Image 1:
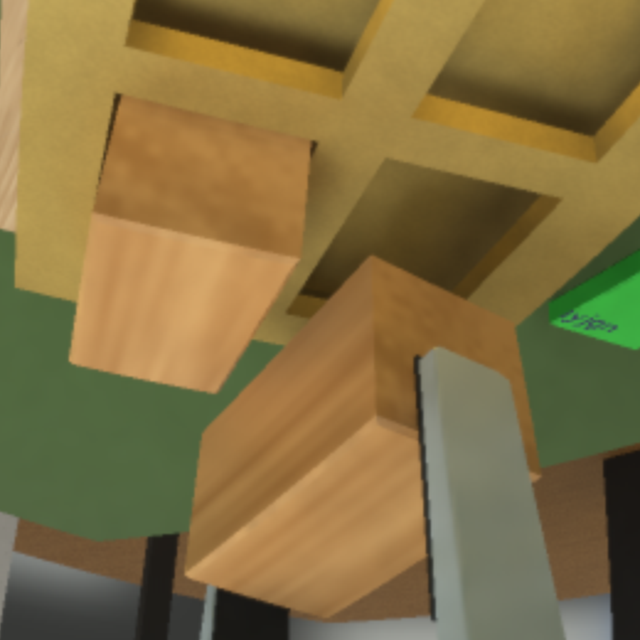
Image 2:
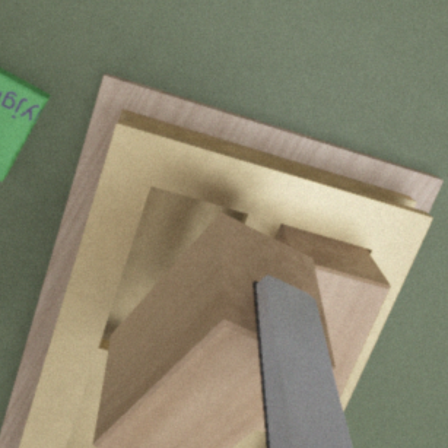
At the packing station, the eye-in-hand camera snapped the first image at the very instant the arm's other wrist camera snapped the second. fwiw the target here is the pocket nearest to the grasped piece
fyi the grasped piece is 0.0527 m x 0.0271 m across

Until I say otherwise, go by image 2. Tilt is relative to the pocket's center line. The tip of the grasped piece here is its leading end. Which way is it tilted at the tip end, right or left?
right
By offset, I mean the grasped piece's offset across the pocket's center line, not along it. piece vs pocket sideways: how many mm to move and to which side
9.6 mm, left
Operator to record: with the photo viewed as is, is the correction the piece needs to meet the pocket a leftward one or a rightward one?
Leftward
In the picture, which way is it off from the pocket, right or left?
right
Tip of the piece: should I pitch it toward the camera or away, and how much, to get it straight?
Away, 18°
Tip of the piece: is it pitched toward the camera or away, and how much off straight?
Toward, 18°
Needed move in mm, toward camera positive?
-7.3 mm
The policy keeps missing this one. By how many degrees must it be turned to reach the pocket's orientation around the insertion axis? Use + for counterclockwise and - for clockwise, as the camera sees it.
15°
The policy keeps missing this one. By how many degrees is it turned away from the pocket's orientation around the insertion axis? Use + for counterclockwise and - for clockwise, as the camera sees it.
-15°
